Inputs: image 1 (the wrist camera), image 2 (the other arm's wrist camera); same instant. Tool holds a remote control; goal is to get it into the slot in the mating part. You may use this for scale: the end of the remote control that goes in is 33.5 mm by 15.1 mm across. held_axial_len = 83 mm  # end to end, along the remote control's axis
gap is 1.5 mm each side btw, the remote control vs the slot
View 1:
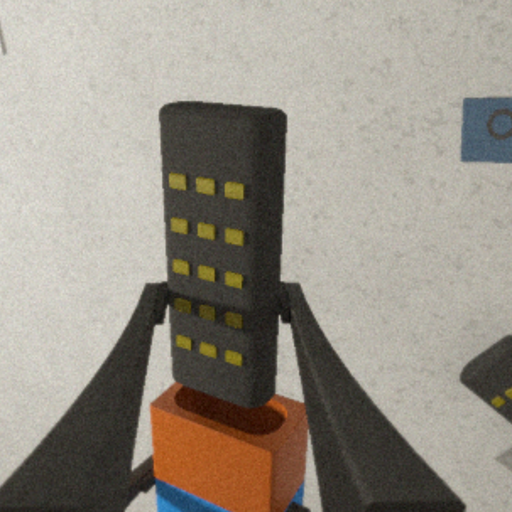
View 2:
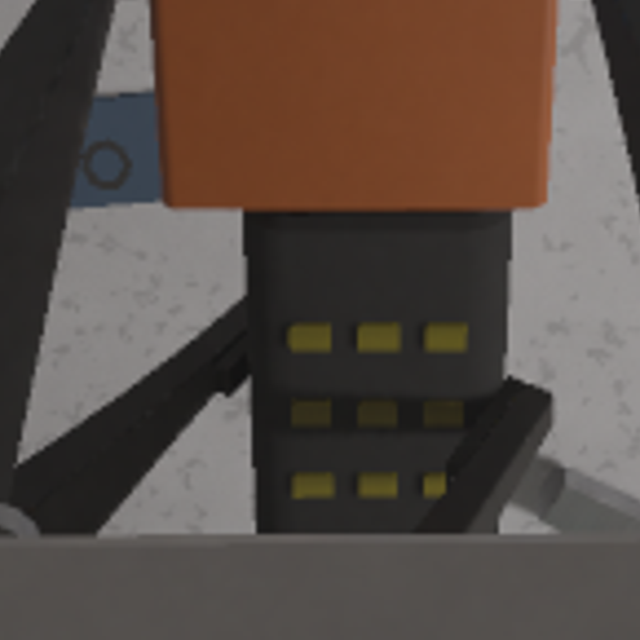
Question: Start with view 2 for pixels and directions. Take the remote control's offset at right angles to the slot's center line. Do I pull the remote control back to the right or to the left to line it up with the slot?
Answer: left

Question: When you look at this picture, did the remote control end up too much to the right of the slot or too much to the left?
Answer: right

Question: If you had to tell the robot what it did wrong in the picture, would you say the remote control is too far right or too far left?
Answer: I'd say it's too far right.
